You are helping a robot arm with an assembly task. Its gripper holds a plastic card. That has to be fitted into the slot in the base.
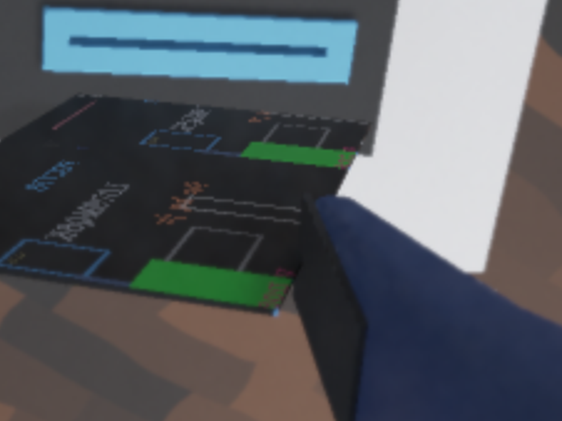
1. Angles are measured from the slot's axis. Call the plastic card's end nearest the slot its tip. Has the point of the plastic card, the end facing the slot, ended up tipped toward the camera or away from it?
Away from it

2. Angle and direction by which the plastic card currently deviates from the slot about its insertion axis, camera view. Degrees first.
2.5° counterclockwise

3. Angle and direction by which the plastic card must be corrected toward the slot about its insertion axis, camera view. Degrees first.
2.5° clockwise

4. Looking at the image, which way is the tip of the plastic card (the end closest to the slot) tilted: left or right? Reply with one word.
right

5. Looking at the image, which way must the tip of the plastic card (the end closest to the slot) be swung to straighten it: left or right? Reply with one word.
left
